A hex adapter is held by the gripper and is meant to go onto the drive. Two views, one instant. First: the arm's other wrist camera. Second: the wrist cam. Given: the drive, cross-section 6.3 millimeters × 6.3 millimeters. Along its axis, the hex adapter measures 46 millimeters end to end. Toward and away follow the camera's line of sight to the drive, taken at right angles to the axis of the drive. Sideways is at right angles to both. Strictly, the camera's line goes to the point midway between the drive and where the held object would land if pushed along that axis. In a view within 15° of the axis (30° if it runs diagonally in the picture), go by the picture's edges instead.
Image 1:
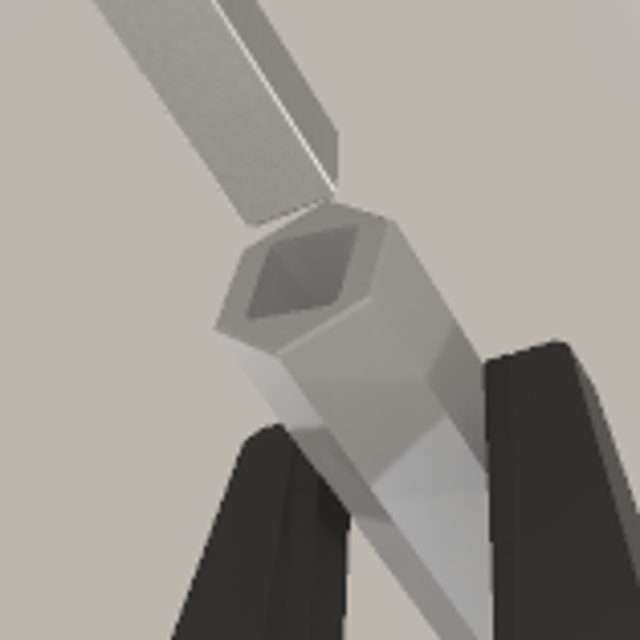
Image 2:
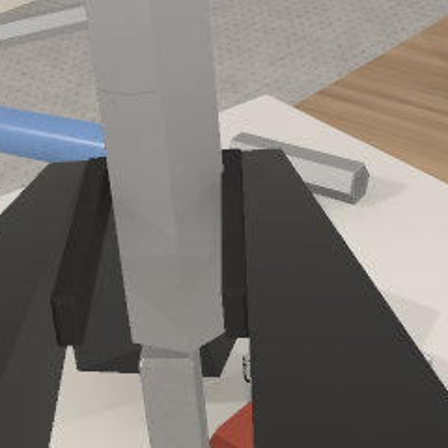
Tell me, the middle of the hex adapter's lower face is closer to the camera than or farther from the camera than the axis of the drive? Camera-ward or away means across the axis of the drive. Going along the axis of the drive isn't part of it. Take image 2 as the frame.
Closer

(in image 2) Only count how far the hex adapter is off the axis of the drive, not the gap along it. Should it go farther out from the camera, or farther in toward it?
Farther out from the camera, 2 mm.

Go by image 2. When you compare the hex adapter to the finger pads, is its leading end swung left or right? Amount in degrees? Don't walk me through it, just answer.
0°

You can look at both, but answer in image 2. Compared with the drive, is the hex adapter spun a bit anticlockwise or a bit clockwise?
anticlockwise

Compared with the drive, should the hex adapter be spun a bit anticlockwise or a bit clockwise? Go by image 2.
clockwise
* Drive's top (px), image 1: (296, 185)
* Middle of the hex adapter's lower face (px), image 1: (302, 271)
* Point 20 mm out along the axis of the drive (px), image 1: (429, 389)
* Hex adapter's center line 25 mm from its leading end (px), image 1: (462, 509)
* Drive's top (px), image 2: (168, 343)
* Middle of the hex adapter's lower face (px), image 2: (180, 317)
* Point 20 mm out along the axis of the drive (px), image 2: (149, 195)
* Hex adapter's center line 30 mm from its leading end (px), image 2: (152, 74)
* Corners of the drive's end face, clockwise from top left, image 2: (148, 329), (192, 329), (188, 359), (142, 359)
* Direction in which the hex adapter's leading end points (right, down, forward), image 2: [0.10, 0.91, 0.41]
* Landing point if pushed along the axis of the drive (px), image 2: (184, 353)
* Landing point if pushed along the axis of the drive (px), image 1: (264, 215)
